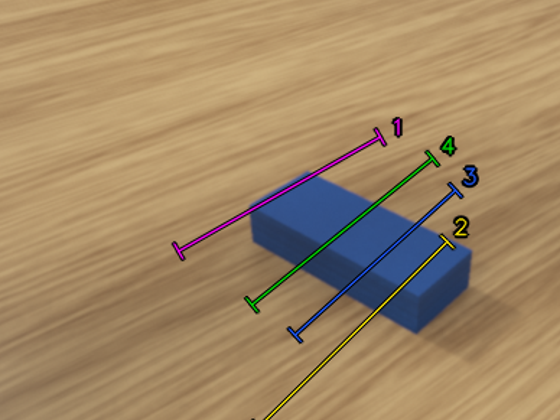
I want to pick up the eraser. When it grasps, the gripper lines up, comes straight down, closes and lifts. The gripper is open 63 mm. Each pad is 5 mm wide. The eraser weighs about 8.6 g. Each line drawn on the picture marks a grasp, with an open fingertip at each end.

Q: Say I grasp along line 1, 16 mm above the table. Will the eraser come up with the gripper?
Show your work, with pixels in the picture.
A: Open fingertips: (178, 251) and (380, 137)
Way in: clear.
Between the pads: nothing. They close 5 mm short of it.
Answer: No
